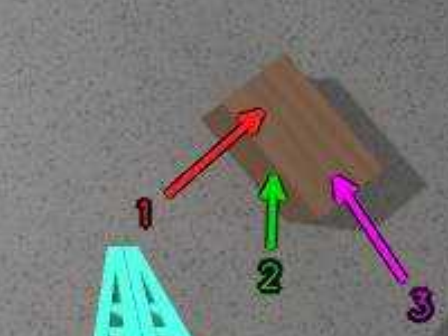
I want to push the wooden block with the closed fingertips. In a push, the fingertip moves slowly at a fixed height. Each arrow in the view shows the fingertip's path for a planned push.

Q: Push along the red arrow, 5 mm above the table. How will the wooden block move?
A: It slides, and turns clockwise by about 35° (seen from above).
